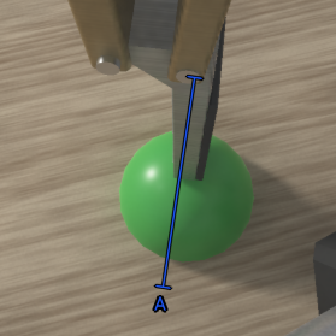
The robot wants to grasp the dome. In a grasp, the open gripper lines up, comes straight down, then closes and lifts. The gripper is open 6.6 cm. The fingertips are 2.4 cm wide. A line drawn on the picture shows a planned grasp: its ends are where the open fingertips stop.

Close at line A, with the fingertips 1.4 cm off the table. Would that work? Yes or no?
No
